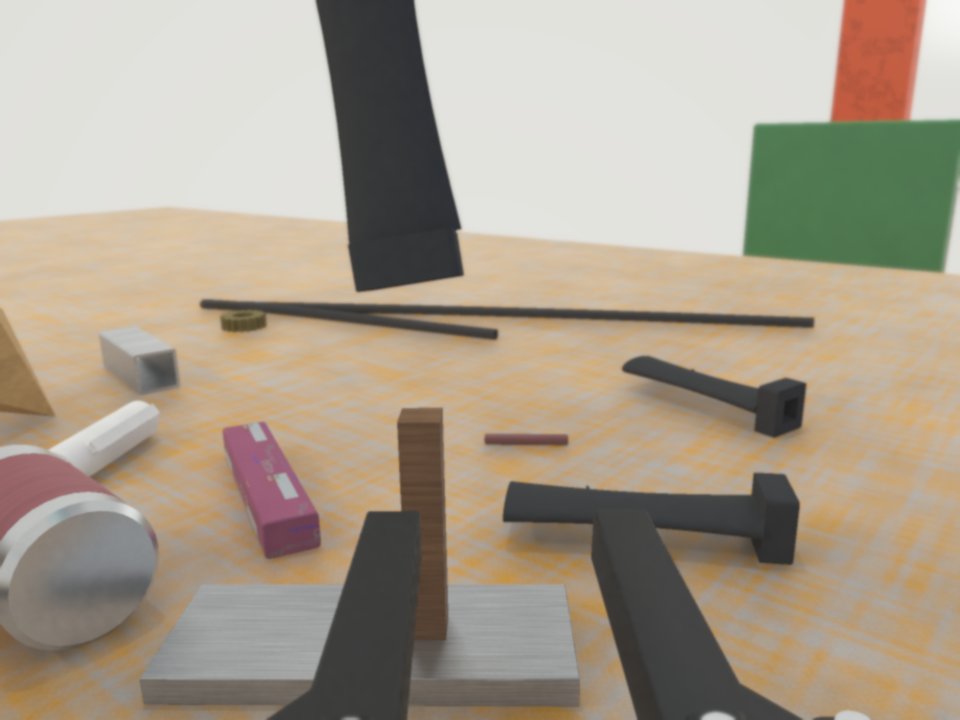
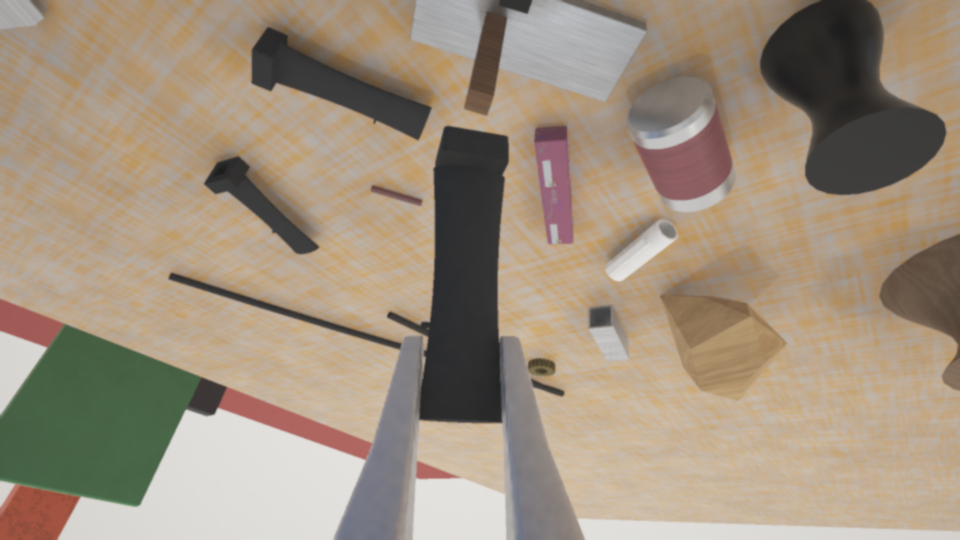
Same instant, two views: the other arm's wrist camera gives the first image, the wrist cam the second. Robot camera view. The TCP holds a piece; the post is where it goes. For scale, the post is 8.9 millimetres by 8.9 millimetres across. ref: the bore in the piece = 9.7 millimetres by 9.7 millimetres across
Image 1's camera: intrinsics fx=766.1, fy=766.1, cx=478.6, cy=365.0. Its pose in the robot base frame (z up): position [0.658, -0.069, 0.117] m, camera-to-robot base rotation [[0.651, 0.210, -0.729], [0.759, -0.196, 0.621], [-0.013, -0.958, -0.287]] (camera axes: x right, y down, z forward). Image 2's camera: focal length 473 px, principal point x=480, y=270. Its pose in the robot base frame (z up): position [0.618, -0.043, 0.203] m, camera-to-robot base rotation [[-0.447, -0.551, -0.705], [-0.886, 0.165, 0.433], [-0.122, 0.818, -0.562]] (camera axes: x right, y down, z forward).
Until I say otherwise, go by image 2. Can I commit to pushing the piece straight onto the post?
Not yet. Swing the piece's back end 7.7 degrees to the left and 10.9 degrees nearer to the camera, pivoting on its leading end. Shift the piece 3.7 mm further from the camera. Then slide it straight on.
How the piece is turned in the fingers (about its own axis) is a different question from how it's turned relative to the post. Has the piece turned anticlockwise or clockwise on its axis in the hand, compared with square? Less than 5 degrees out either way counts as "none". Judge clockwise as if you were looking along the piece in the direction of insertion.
clockwise
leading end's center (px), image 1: x=413, y=284
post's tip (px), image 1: x=420, y=414
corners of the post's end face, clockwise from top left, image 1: x=401, y=407, x=442, y=407, x=439, y=422, x=396, y=422
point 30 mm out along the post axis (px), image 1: x=415, y=275
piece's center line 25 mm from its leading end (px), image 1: x=391, y=156
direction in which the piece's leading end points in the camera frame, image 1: [0.16, 0.98, 0.11]
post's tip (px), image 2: x=478, y=102
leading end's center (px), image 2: x=470, y=149
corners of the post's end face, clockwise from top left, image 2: x=469, y=88, x=494, y=96, x=487, y=116, x=463, y=108
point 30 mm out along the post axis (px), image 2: x=466, y=160
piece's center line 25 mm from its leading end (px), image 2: x=468, y=219
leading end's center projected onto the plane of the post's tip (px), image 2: x=481, y=94
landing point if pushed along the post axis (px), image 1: x=418, y=421
